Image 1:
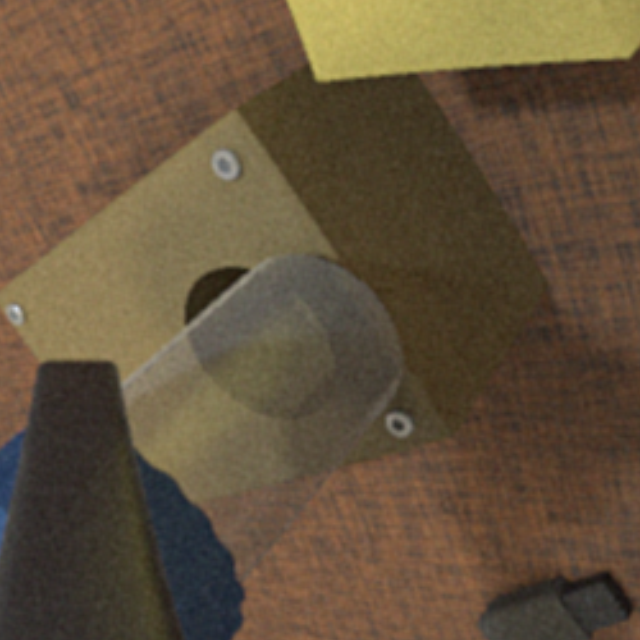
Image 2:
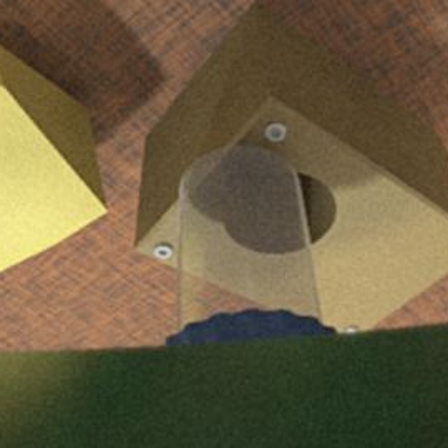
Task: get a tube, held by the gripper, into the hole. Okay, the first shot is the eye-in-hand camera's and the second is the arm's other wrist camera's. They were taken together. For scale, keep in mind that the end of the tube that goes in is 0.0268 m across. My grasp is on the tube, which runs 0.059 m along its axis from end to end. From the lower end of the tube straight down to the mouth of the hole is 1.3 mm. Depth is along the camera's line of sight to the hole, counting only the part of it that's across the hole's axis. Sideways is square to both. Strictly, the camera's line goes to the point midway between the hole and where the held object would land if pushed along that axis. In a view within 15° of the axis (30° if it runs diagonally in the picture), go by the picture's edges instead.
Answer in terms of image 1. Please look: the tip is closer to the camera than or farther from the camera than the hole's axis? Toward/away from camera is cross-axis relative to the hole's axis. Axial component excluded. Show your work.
Image 1: tip at (320, 335), hole at (256, 345)
Image 2: tip at (239, 189), hole at (279, 215)
Let g be the gap along the axis, d the offset away from image 1's camera, and s the offset downward in image 1
s ≈ 5.6 mm
In image 1 it looks -7.5 mm out along the axis: 0.74 g + 0.67 d - 0.02 s = -7.5
In image 2 it looks -8.1 mm across the axis (right is positive): 0.87 d + 0.49 s = -8.1
Solving: g = 1.3 mm, d = -12.5 mm
Final answer: Closer
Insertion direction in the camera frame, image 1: [0.63, -0.53, 0.56]
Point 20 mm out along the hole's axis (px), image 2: (288, 281)
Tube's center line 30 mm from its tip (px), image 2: (247, 296)
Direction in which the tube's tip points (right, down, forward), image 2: [-0.03, -0.73, 0.69]
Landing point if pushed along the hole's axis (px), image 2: (239, 185)
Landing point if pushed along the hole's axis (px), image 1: (324, 330)

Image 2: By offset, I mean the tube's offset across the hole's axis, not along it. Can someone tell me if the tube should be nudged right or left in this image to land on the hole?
It should be nudged right.

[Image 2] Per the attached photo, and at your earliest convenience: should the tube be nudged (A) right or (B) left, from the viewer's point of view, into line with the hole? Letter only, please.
A

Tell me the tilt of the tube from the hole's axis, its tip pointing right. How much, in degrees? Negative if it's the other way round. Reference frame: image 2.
0
